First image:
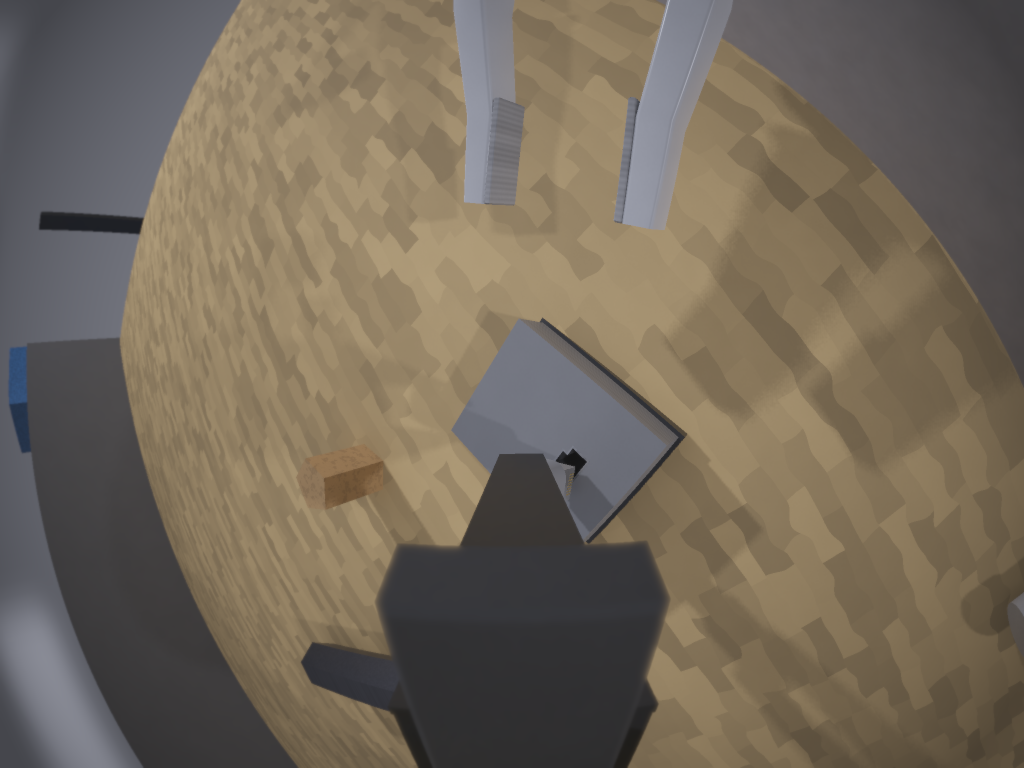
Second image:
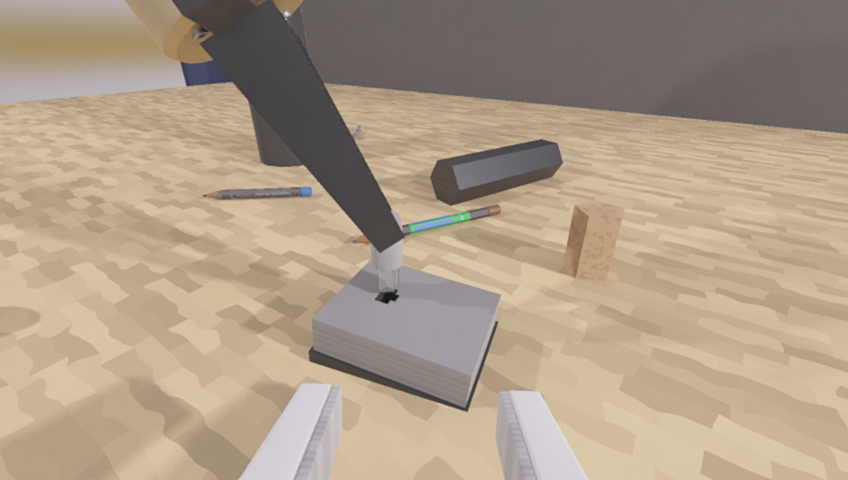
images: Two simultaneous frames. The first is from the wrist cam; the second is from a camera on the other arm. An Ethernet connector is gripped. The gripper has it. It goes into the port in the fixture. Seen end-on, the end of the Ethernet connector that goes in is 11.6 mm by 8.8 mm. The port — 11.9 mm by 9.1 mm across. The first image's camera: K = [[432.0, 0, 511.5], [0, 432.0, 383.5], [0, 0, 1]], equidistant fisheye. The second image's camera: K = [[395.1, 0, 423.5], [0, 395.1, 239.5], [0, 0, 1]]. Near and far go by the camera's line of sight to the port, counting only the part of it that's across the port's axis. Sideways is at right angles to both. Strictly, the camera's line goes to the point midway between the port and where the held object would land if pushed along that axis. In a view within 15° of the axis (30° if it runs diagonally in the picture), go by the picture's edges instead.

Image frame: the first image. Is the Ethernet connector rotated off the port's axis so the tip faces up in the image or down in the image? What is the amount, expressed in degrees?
Down, 2 degrees
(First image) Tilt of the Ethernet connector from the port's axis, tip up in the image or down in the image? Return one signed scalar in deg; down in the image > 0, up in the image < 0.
2
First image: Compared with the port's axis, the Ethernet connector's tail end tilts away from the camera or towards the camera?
Towards
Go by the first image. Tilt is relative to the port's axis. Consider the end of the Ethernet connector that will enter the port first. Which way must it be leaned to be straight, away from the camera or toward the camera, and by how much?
Toward the camera, 6°
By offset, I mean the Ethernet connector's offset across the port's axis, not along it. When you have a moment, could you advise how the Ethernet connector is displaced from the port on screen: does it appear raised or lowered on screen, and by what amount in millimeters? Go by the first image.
Lowered, 3.3 mm
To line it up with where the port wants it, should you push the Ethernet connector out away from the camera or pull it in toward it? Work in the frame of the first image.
Pull in
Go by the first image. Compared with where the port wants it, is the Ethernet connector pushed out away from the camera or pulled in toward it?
Pushed out
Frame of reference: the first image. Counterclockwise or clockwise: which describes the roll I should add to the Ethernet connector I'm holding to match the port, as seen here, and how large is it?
Clockwise, 30°.
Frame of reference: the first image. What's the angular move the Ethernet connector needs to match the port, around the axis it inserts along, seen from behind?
30 degrees clockwise
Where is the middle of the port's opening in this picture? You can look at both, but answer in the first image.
x=570, y=467
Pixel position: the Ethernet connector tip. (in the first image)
x=563, y=480
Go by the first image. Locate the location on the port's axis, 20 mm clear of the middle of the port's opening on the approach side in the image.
x=540, y=480
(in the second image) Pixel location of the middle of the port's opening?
x=386, y=294
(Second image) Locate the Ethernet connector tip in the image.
x=386, y=283
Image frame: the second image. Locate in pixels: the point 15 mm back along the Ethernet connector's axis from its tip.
x=386, y=258
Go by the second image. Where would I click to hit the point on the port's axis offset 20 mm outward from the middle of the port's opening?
x=388, y=258
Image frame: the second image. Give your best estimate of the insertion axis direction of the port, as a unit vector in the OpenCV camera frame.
[-0.09, 0.87, 0.49]
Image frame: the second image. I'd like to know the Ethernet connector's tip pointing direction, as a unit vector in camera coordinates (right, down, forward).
[-0.05, 0.81, 0.58]
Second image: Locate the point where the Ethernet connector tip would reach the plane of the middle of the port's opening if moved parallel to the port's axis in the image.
x=386, y=289
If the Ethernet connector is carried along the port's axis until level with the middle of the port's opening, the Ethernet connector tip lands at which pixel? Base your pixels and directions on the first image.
x=568, y=478
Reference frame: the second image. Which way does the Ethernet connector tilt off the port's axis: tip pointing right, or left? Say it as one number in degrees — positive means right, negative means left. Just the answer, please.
3
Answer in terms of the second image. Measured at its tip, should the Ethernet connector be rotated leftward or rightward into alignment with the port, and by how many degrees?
Leftward, 3°
